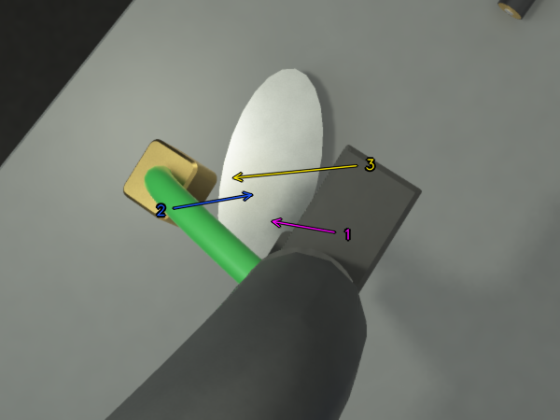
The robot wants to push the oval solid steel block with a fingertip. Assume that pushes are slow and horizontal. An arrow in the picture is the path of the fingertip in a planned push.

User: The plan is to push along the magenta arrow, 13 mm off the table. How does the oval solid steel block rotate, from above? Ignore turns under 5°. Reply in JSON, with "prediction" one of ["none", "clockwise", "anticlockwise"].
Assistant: {"prediction": "clockwise"}
